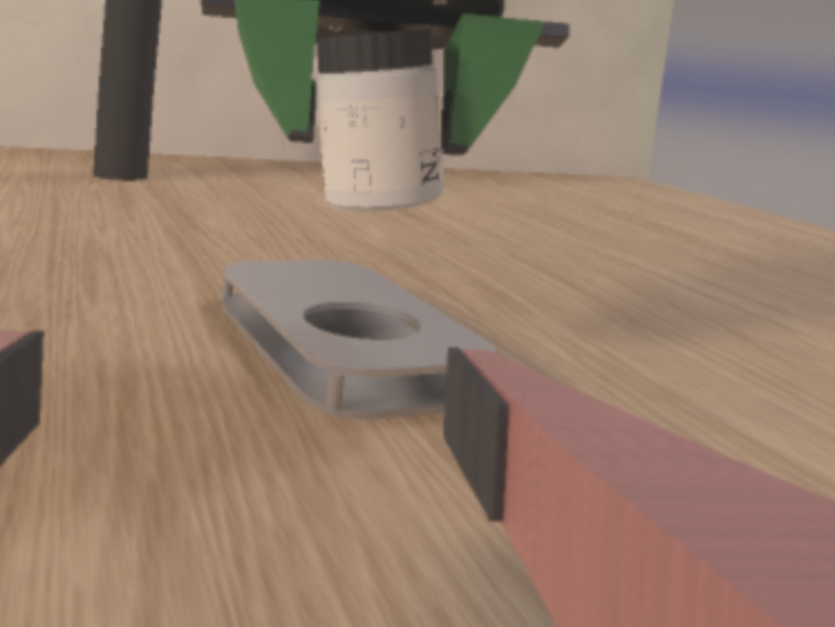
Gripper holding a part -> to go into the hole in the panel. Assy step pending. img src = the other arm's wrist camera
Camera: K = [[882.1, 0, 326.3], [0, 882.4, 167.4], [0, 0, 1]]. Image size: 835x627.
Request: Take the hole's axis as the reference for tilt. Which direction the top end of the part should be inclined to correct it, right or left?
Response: It should be inclined to the right.
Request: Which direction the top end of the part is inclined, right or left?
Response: It is inclined to the left.
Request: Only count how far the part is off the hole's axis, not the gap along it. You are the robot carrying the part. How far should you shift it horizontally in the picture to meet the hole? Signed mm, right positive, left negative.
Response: -3.9 mm
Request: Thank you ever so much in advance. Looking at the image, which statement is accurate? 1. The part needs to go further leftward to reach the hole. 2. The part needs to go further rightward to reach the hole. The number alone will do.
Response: 1
